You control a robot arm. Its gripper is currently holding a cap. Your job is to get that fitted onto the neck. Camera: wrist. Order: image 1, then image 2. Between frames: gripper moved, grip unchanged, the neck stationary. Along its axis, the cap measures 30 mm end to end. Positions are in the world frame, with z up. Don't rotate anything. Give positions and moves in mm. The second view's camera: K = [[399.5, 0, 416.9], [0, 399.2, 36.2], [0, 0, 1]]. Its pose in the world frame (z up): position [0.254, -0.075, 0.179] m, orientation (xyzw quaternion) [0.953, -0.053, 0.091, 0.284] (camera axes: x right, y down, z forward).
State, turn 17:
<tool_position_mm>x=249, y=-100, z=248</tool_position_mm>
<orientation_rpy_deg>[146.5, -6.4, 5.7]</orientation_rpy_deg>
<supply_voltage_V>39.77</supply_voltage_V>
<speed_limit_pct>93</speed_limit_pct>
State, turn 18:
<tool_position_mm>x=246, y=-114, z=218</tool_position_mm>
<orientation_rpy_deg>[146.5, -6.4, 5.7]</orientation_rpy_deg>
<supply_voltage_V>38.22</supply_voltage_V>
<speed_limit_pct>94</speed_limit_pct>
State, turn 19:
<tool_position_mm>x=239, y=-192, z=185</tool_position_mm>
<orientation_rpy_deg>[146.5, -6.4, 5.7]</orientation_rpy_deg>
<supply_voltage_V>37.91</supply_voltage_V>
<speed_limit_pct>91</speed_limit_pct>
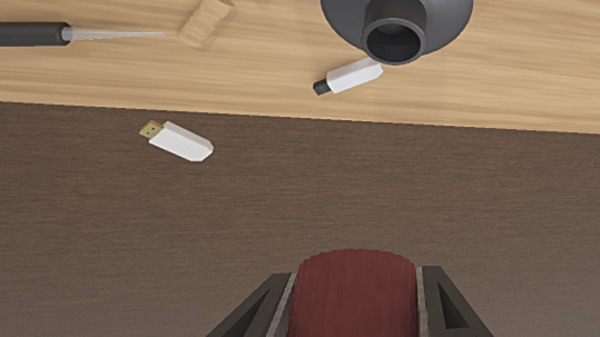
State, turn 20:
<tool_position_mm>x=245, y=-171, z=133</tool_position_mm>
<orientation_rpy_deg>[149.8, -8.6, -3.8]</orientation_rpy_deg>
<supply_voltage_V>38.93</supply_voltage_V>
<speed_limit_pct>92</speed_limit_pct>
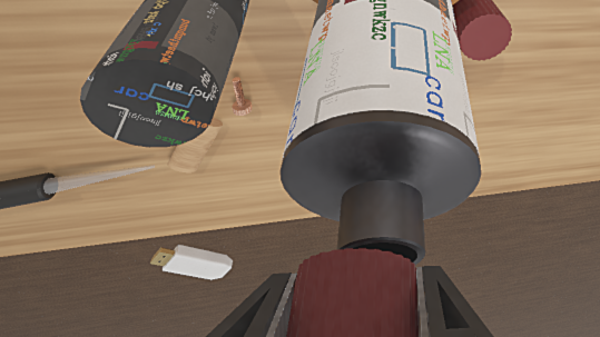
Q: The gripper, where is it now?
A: x=245, y=-171, z=133

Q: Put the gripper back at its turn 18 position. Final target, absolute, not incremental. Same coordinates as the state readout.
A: x=246, y=-114, z=218

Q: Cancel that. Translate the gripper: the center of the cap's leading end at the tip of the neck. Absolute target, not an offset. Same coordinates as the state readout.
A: x=250, y=-169, z=132
